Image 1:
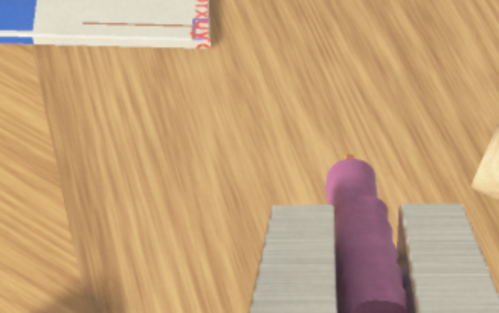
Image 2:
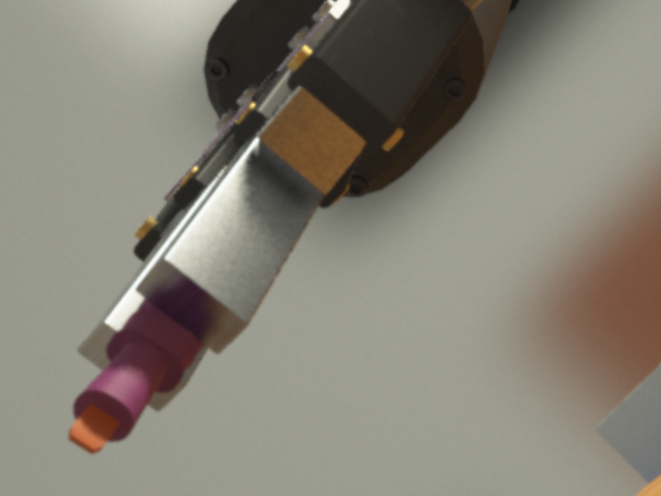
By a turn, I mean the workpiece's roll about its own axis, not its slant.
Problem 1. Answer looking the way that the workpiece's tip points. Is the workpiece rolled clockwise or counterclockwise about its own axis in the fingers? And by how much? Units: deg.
Clockwise, 8 degrees
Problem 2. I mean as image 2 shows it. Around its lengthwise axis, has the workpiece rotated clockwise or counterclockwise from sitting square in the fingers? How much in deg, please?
Counterclockwise, 8 degrees
